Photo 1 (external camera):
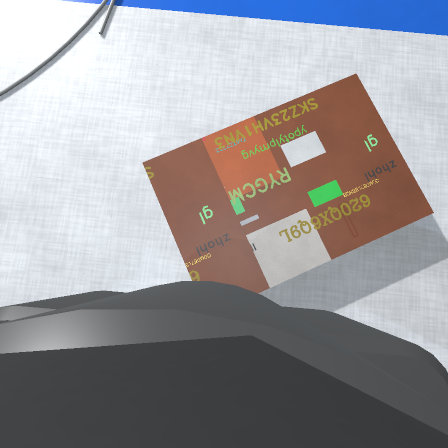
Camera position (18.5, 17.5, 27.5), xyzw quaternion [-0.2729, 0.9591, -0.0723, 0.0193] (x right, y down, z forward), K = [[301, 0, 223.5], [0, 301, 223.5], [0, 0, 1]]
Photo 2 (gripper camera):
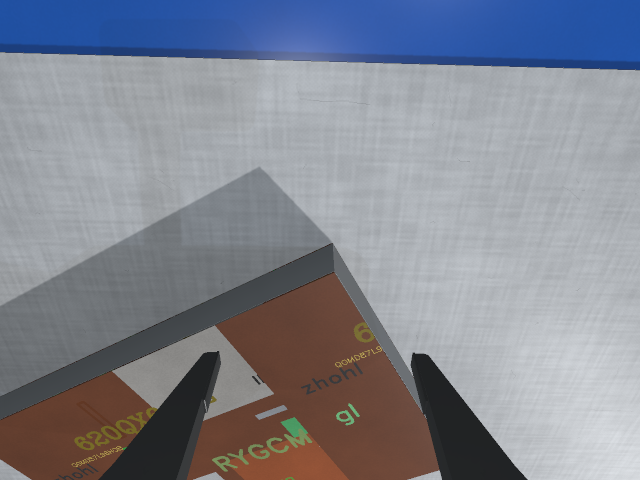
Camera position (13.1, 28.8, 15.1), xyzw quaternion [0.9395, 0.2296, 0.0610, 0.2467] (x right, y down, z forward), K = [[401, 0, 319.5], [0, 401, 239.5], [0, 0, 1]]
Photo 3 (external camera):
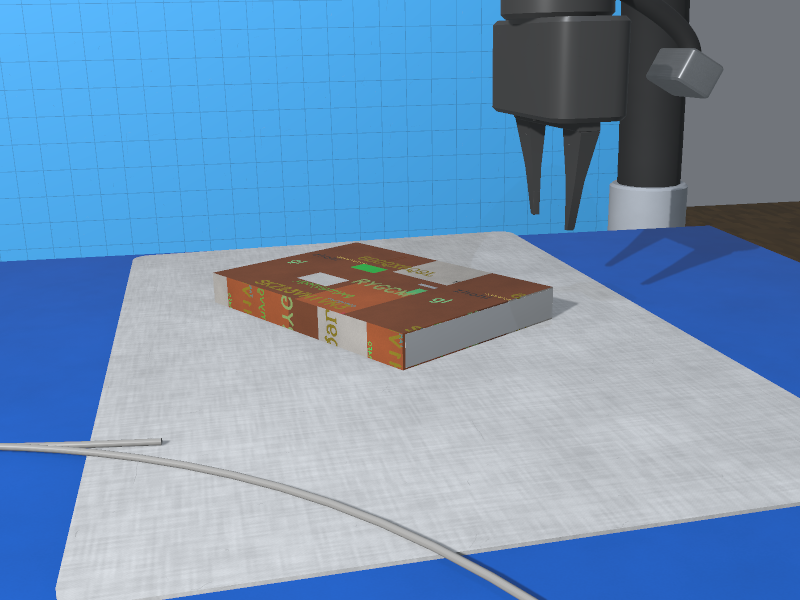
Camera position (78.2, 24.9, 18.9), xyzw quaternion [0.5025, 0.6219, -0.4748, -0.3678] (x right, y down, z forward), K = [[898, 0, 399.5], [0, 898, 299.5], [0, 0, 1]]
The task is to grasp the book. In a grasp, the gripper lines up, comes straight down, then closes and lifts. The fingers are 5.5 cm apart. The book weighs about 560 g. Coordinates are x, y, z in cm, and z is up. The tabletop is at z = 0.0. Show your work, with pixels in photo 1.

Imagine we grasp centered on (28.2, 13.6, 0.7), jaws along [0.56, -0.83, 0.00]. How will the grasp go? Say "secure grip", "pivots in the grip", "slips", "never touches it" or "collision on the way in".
Open fingertips: (155, 148) and (156, 205)
Their height above the table: 0.7 cm
Way in: clear.
The fingers overlap it by 1.6 cm from their tips.
They meet a corner or a slope.
That's too steep for friction to hold.
Answer: slips
